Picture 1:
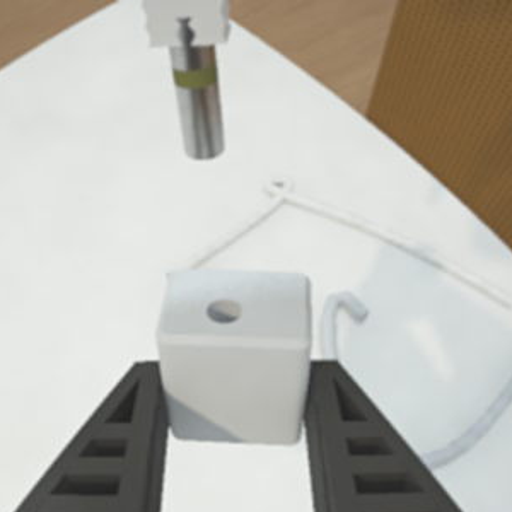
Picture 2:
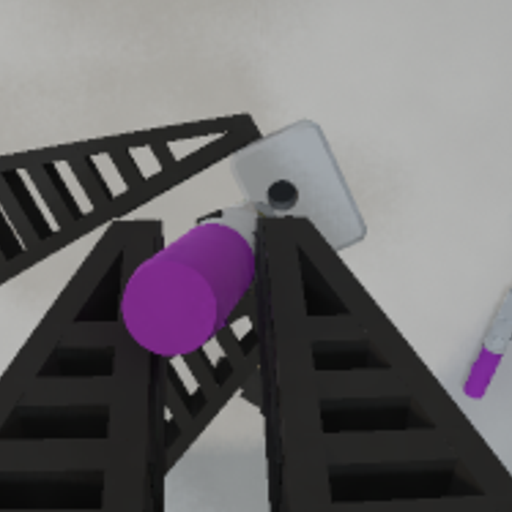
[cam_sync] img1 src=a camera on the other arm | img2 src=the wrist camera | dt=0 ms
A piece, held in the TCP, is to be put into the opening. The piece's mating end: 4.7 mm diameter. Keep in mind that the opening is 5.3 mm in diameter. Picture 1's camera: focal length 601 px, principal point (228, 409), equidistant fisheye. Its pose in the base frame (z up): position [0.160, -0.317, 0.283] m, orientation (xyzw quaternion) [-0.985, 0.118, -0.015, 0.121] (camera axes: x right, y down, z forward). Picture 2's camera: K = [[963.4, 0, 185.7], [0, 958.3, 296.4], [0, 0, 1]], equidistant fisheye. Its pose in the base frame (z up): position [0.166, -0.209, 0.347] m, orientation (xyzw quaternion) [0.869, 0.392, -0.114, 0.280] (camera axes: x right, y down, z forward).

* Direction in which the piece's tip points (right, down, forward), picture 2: [0.20, -0.21, 0.96]
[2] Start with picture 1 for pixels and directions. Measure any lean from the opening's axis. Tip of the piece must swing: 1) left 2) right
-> 1
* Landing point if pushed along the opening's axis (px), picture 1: (214, 327)
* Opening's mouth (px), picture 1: (224, 311)
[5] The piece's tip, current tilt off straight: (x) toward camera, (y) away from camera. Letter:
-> y
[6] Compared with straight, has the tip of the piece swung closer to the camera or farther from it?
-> farther
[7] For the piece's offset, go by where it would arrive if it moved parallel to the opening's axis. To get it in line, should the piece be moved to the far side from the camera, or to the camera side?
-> To the far side from the camera, 3.4 mm.
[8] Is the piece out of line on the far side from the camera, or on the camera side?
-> On the camera side, 3.4 mm.
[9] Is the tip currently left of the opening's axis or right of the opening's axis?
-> Left
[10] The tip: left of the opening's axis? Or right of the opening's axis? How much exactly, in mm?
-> Left, 1.5 mm
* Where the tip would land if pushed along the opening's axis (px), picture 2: (260, 198)
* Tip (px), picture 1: (204, 149)
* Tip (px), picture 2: (259, 218)
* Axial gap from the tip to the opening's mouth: 27.9 mm
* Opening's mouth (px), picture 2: (282, 195)
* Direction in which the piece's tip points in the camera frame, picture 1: [0.08, 0.53, 0.84]
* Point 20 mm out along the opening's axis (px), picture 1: (219, 193)
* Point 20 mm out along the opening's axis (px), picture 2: (285, 208)
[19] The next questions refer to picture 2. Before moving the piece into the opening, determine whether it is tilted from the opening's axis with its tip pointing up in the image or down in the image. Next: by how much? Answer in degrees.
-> 0°
